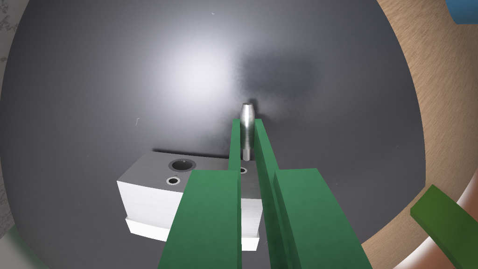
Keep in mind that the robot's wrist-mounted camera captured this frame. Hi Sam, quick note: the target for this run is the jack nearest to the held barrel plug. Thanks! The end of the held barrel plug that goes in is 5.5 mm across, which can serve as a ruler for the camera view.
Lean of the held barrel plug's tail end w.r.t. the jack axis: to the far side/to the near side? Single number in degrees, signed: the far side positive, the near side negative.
-5

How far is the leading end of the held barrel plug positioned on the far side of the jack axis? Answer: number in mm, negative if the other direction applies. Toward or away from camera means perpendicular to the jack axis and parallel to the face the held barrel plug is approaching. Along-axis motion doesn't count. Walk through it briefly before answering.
Leading end at (246, 159), jack at (241, 170)
Gap along the axis ≈ 8.7 mm
Pushed straight in, it lands at (245, 169)
Its miss has a component of 0.8 px to the far side
Scale that way ≈ 0.65 px/mm
Offset = 0.8 / 0.65 = 1.2 mm
Final answer: 1.2
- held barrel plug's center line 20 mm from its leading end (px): (247, 134)
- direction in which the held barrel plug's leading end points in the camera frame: [0.00, 0.92, 0.39]
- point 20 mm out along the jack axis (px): (243, 145)
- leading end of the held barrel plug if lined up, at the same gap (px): (242, 159)
